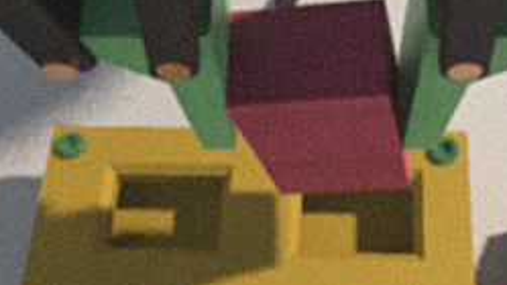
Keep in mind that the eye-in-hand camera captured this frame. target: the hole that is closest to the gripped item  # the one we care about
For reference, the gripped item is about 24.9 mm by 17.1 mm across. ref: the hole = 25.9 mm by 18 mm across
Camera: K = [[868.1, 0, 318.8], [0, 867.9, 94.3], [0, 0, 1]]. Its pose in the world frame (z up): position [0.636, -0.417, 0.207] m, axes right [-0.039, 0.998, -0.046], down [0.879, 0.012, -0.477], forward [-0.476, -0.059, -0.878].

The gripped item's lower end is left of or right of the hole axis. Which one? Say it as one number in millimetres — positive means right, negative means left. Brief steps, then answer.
Lower end at (344, 150), hole at (356, 211)
Gap along the axis ≈ 29.0 mm
Pushed straight in, it lands at (347, 204)
Its miss has a component of 8.7 px left
Scale that way ≈ 4.46 px/mm
Offset = 8.7 / 4.46 = 2.0 mm
So: -2.0
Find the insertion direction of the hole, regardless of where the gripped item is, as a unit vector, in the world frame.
[0.00, 0.00, -1.00]
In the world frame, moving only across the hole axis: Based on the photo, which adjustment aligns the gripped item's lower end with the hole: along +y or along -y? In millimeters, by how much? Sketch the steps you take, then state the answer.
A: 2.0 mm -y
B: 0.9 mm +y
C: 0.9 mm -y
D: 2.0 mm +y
Move right ≈ 1.9 mm, along [-0.05, 1.00, 0.00]
Move farther from the camera ≈ -1.8 mm, along [-1.00, -0.05, 0.00]
y: 1.9 × 1.0 + -1.8 × -0.05 = 2.0 mm
So: D
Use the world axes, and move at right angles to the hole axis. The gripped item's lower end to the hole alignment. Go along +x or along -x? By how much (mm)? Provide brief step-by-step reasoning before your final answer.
Move right ≈ 1.9 mm, along [-0.05, 1.00, 0.00]
Move farther from the camera ≈ -1.8 mm, along [-1.00, -0.05, 0.00]
x: 1.9 × -0.05 + -1.8 × -1.0 = 1.7 mm
So: +x, 1.7 mm
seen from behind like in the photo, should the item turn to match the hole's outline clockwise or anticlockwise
clockwise
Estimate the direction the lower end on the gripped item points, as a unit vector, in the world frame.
[-0.06, 0.13, -0.99]
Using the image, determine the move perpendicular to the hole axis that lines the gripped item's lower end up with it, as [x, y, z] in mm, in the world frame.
[1.6, 2.0, 0.0]
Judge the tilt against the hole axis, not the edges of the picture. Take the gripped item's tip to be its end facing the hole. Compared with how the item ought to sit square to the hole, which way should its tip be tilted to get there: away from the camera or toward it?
Toward it
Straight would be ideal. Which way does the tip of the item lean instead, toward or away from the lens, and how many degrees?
Away from the lens, 3°
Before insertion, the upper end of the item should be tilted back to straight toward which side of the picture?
Right
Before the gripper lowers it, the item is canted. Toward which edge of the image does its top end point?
Left
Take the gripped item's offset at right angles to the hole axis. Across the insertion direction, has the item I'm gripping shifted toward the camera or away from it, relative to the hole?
It has shifted away from the camera.
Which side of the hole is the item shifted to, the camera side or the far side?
The far side, 1.8 mm.
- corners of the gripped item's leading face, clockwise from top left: (283, 115), (406, 106), (410, 188), (281, 195)
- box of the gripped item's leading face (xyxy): [281, 106, 410, 195]
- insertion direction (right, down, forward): [0.05, 0.48, 0.88]
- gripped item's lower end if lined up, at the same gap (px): (355, 158)
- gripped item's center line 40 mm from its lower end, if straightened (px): (339, 41)
